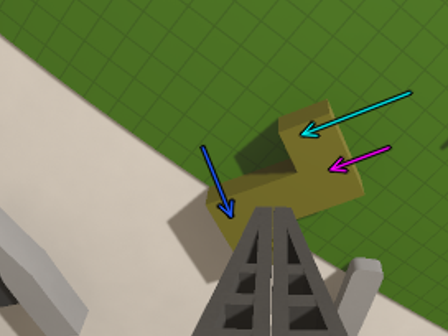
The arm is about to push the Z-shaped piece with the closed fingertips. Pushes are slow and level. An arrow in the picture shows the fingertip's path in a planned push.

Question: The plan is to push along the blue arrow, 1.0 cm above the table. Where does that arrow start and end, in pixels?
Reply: From (202, 147) to (230, 215)

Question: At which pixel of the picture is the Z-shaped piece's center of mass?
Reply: (284, 191)

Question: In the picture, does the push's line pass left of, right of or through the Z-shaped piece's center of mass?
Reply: Left of it

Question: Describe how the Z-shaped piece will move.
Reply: It slides, and turns counterclockwise by about 25° (seen from above).
